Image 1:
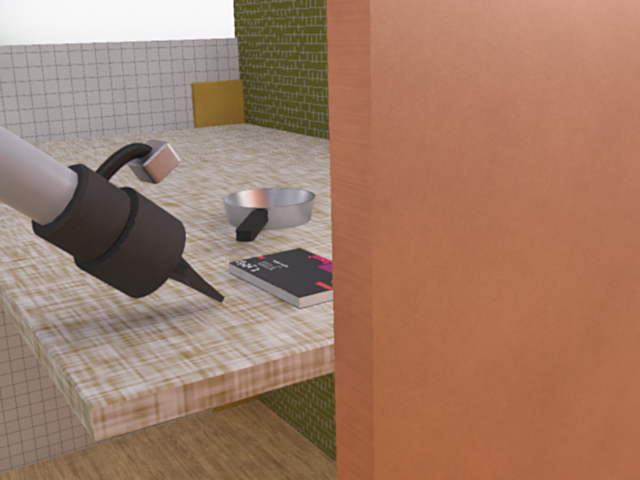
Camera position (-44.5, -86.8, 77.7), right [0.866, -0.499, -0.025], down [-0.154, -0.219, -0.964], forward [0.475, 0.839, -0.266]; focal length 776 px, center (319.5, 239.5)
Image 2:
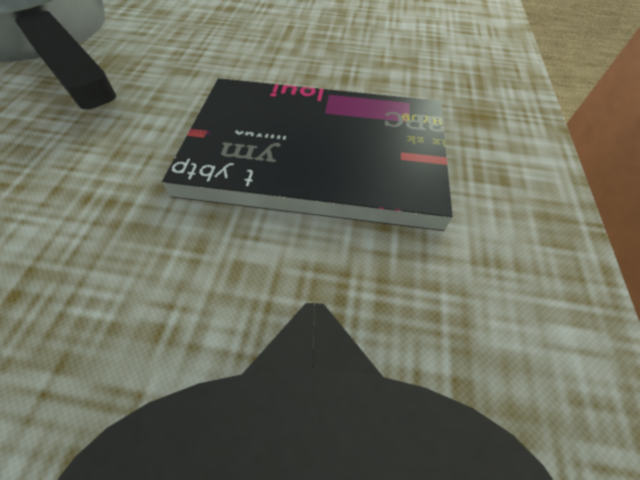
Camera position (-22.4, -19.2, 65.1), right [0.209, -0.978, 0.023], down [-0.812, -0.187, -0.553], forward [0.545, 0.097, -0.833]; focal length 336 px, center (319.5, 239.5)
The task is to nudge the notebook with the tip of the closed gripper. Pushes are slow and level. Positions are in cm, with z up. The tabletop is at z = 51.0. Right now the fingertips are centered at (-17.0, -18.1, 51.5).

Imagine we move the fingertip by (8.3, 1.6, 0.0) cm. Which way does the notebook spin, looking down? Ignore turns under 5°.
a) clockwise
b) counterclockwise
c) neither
c
